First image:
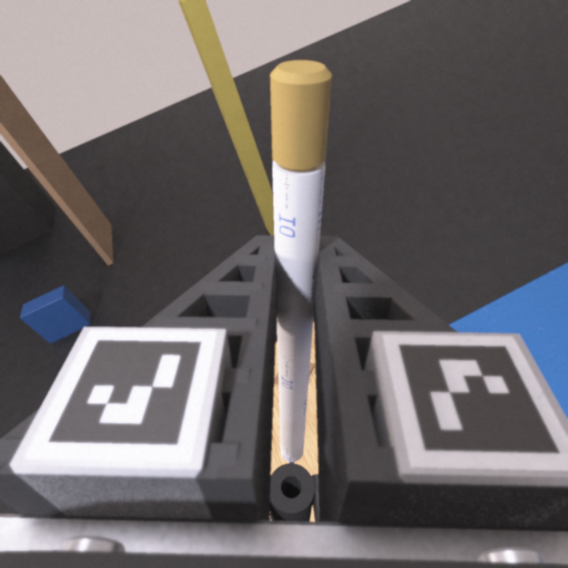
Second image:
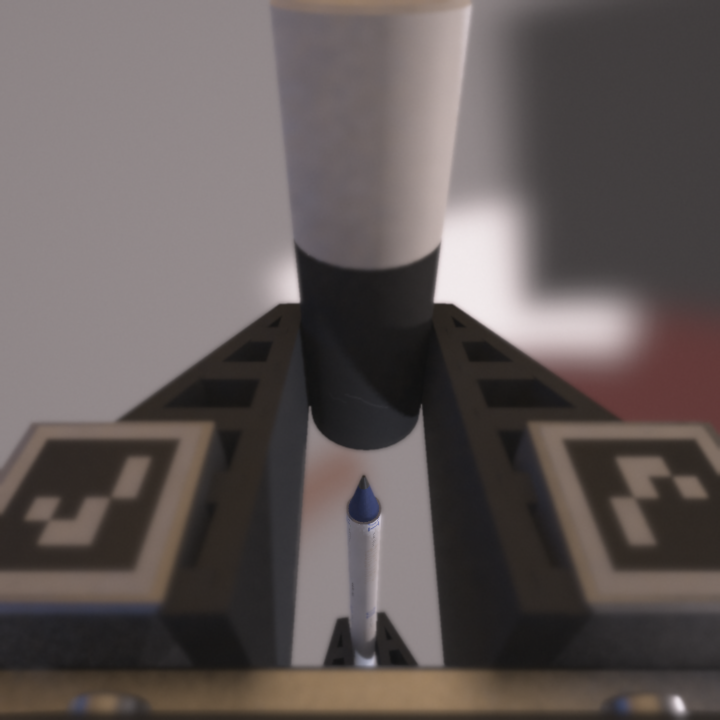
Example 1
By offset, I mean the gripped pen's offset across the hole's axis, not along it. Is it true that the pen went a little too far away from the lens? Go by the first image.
Yes
